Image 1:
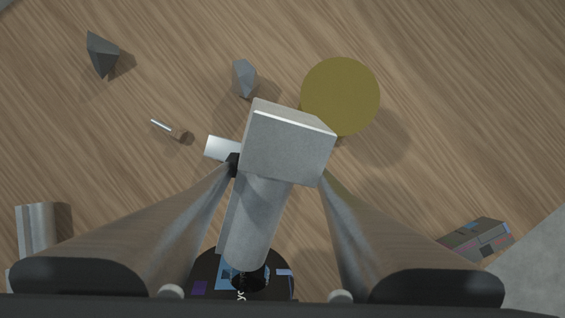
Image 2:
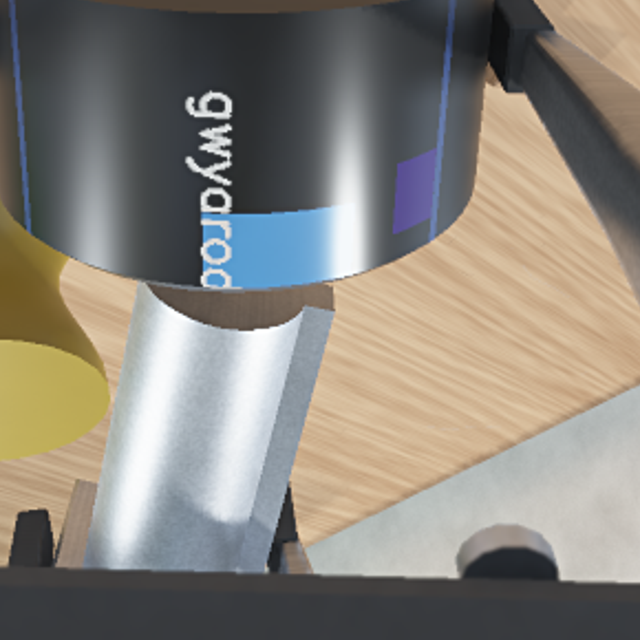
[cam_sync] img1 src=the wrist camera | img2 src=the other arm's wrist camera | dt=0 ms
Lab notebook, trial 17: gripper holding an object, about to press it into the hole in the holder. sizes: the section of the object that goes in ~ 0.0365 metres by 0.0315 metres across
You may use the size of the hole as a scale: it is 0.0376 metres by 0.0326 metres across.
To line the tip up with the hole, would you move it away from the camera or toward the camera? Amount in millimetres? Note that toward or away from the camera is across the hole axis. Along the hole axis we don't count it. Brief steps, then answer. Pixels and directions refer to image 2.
Image 2: tip at (225, 276), hole at (196, 154)
Image 1: tip at (244, 253), hole at (249, 274)
Let g be the gap along the axis, d the offset away from image 2's camera, and s the offset to the right in image 2
s ≈ 5.3 mm
In image 2 it looks 22.6 mm out along the axis: 0.89 g - 0.46 d + 0.01 s = 22.6
In image 1 it looks 13.4 mm out along the axis: 0.68 g + 0.73 d + 0.01 s = 13.4
Solving: g = 23.5 mm, d = -3.6 mm
Final answer: away, 3.6 mm
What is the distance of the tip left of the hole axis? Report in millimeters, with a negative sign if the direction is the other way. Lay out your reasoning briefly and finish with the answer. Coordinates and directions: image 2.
Tip at (225, 276), hole at (196, 154)
Gap along the axis ≈ 23.4 mm
Pushed straight in, it lands at (225, 163)
Its miss has a component of 29.4 px right
Scale that way ≈ 5.56 px/mm
Offset = 29.4 / 5.56 = 5.3 mm
Final answer: -5.3
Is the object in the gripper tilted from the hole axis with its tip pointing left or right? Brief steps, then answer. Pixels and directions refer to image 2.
Tip at (225, 276)
50 mm back along its center line: (177, 486)
If it were straight, that would be at (224, 486)
The difference has a component of 46.9 px left
At about 4.94 px/mm, that's 46.9 / 4.94 = 9.5 mm
Its back end leans asin(9.5 / 50) = 11° that way, so its tip points right
Final answer: right
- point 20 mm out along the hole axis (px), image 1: (251, 254)
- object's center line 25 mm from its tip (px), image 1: (253, 226)
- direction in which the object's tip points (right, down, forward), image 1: [-0.31, 0.89, 0.34]
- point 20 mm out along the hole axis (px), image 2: (196, 249)
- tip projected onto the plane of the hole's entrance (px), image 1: (242, 277)
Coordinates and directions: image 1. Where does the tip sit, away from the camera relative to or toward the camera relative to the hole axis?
toward
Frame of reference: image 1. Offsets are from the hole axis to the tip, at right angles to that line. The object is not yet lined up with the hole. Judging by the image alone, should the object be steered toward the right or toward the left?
Toward the right
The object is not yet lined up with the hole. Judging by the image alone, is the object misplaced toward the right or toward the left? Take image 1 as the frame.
Toward the left
